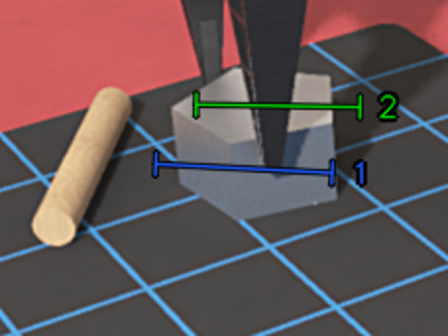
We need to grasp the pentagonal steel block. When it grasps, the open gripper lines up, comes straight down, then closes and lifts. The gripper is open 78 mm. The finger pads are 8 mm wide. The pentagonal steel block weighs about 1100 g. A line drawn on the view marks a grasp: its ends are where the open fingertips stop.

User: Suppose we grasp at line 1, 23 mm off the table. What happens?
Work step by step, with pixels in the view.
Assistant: Open fingertips: (155, 164) and (332, 172)
Way in: clear.
The fingers overlap it by 15 mm from their tips.
They meet a corner or a slope.
That's too steep for friction to hold.
Answer: It slips out as the fingers close.
